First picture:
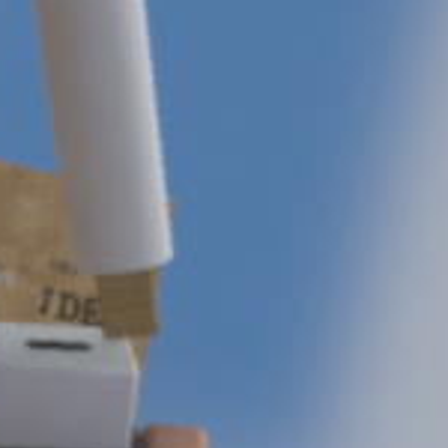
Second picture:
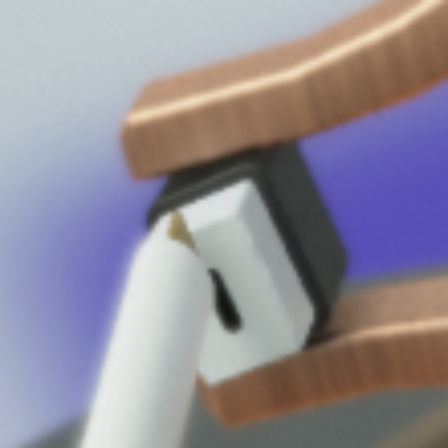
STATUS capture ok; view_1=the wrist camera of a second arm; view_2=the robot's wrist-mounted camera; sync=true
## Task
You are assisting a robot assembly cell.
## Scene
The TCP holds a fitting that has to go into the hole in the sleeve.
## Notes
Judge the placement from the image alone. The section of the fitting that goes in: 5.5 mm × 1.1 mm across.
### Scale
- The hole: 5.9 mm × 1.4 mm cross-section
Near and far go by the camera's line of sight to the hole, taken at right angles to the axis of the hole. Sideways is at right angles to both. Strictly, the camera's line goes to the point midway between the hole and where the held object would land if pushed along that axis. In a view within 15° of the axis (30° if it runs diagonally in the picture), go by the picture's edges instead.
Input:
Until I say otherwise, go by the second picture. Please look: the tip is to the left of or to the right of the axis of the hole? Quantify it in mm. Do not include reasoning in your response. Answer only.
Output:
left, 5.5 mm

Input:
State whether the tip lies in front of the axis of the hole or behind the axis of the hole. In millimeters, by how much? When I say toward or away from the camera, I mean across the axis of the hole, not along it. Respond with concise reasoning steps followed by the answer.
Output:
The second picture: tip at (185, 236), hole at (221, 300)
The first picture: tip at (132, 336), hole at (57, 345)
Let g be the gap along the axis, d the offset away from the second picture's camera, and s the offset to the right in the second picture
s ≈ -5.5 mm
In the second picture it looks -3.6 mm out along the axis: 0.39 g + 0.92 d + 0.03 s = -3.6
In the first picture it looks 1.6 mm out along the axis: 0.91 g + 0.29 d - 0.29 s = 1.6
Solving: g = 1.4 mm, d = -4.3 mm
Final answer: in front, 4.3 mm

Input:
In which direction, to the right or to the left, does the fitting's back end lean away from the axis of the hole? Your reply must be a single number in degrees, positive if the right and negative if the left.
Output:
8

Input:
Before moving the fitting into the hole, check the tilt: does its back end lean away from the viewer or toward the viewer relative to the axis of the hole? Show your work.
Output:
If it were straight, the fitting would be seen about 22° from end-on
It's seen about 34° from end-on
Its back end leans 34 - 22 = 12° away from the viewer, so its tip points toward the viewer
Final answer: away

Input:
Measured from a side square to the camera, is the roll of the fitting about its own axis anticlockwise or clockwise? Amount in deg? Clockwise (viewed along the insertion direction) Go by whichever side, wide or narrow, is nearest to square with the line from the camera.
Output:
anticlockwise, 32 degrees

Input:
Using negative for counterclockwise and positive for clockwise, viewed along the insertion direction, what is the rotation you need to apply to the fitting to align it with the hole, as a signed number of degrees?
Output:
-9°

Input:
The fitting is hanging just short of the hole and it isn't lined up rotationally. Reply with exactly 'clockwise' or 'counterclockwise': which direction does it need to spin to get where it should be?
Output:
counterclockwise
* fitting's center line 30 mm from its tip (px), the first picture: (89, 8)
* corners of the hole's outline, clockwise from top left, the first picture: (26, 340), (87, 343), (89, 350), (28, 347)
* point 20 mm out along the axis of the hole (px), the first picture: (79, 136)
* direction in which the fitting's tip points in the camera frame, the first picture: [0.12, 0.84, 0.53]
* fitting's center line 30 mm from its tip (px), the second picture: (133, 441)
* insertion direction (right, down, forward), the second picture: [0.17, -0.54, 0.83]
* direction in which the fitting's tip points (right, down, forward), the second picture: [0.12, -0.72, 0.68]
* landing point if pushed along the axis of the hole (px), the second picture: (188, 231)
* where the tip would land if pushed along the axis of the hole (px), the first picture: (130, 349)
